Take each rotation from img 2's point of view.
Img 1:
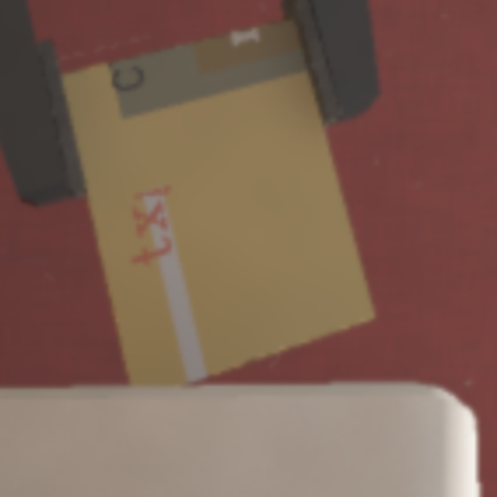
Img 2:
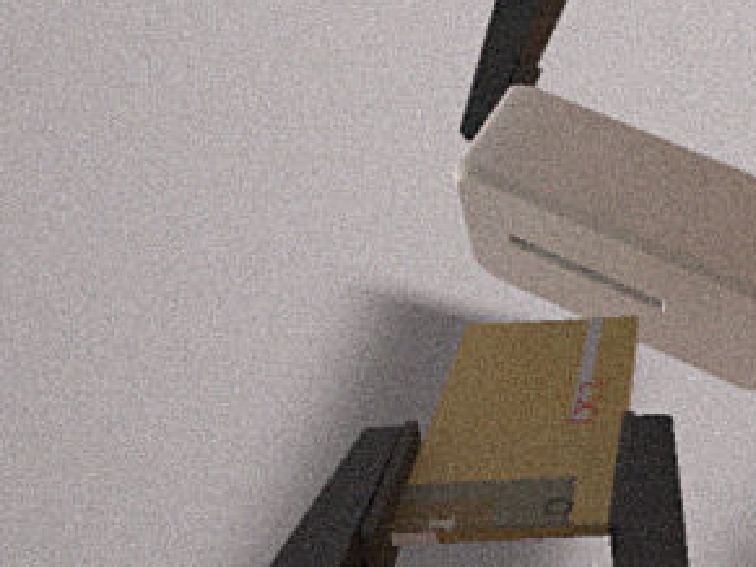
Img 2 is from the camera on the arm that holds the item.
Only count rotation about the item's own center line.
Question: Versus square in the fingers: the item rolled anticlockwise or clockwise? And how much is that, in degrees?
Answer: 0°
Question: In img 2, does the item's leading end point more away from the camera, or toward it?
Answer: away
